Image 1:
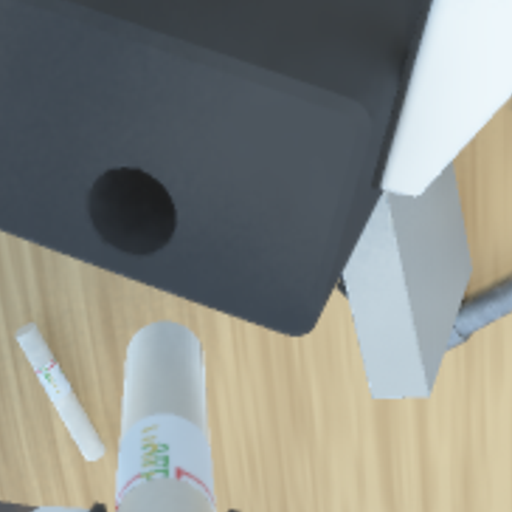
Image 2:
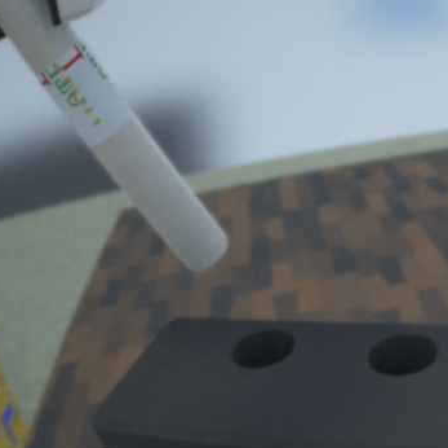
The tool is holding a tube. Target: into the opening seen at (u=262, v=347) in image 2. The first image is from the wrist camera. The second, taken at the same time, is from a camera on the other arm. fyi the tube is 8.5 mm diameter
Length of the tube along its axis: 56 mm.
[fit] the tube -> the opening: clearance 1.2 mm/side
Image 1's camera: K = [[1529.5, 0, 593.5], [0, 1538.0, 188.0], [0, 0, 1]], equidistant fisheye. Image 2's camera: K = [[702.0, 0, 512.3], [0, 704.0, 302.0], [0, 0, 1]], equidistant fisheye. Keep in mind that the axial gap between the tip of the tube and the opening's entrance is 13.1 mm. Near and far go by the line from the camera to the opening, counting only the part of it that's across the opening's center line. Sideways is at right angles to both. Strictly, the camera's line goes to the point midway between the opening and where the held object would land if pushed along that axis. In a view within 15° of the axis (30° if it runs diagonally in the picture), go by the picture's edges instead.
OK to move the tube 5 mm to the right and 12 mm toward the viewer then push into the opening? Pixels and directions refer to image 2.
No. Swing the tube's rear end 22° to the right and 5° away from the viewer, pivoting on its leading end. Then make that move, and push it straight in.
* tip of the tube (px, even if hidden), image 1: [165, 355]
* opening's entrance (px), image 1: [130, 212]
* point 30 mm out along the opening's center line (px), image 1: [25, 343]
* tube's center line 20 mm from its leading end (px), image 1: [164, 425]
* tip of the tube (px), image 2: [209, 254]
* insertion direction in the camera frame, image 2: [0.04, 0.85, 0.52]
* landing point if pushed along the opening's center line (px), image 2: [227, 320]
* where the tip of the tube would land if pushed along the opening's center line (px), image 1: [202, 298]
